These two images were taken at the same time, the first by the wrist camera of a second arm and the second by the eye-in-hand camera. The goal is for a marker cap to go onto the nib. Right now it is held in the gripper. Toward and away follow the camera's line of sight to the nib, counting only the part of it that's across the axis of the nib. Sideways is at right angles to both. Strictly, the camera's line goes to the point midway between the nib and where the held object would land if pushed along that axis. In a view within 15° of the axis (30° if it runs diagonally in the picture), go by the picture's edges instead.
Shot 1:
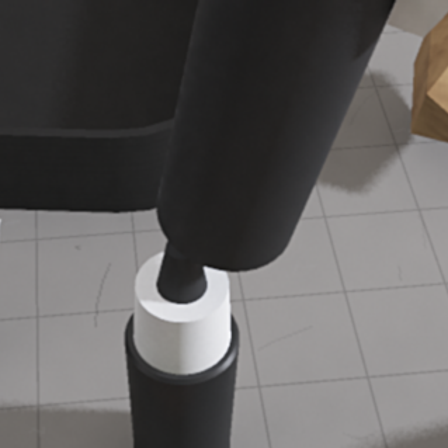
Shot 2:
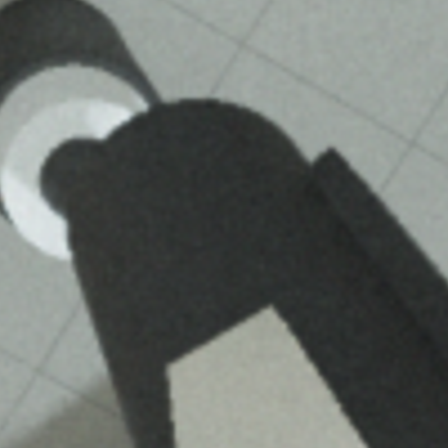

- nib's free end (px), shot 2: [92, 205]
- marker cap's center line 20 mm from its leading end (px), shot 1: [257, 113]
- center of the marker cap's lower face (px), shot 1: [224, 215]

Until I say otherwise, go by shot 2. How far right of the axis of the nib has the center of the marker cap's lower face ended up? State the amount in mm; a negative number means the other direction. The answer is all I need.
+7

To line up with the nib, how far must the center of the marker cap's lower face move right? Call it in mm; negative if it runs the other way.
-7
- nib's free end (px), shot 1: [182, 246]
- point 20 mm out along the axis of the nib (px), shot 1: [182, 137]

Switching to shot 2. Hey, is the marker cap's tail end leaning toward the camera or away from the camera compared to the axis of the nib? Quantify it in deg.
10° away

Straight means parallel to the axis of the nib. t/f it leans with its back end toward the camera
false
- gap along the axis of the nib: 2 mm

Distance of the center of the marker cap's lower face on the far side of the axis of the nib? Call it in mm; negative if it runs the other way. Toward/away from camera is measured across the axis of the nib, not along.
+3

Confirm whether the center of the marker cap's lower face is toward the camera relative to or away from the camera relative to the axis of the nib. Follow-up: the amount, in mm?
3 mm away
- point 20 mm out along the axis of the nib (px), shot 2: [118, 281]
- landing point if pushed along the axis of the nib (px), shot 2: [186, 209]
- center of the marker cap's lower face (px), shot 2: [189, 215]
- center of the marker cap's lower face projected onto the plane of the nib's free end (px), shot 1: [224, 224]
